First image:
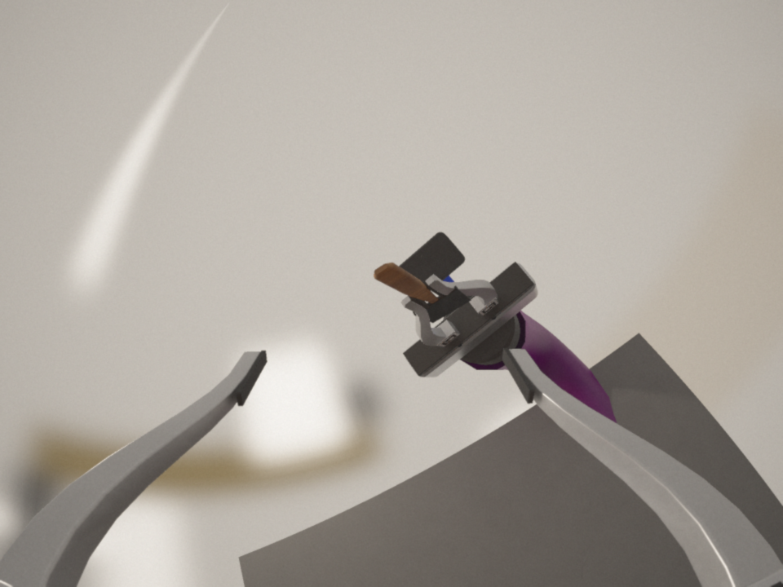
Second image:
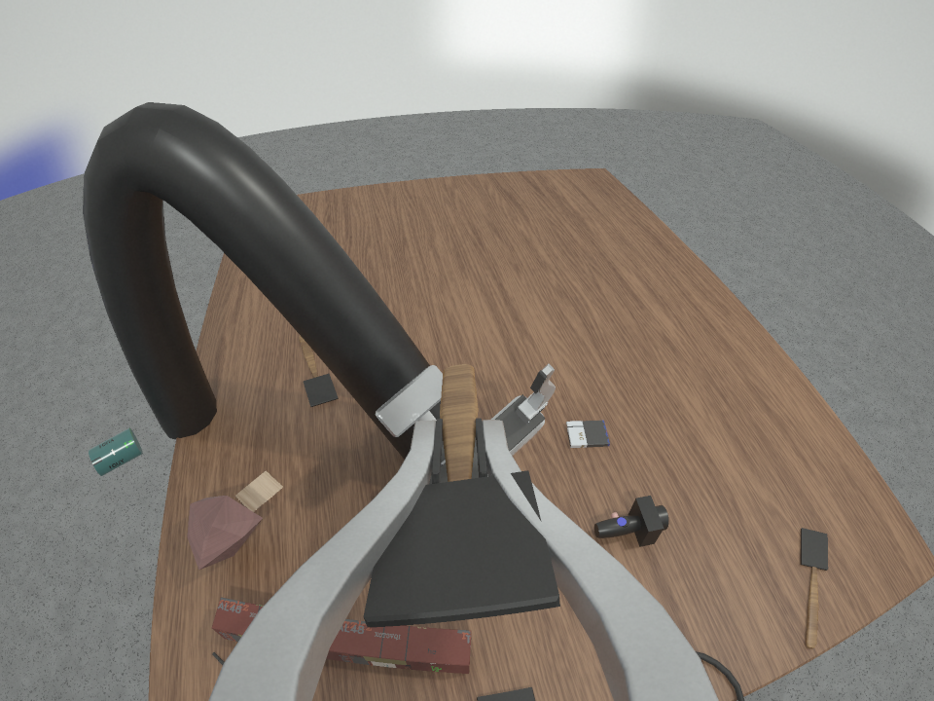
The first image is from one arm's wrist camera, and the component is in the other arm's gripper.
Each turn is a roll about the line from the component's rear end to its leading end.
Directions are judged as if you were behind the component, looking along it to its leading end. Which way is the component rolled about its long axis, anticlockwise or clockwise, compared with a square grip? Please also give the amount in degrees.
anticlockwise, 8°

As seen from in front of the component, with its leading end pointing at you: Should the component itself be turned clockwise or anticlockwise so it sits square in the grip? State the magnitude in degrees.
anticlockwise, 8°

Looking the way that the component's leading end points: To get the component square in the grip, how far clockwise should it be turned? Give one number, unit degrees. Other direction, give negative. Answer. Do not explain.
8
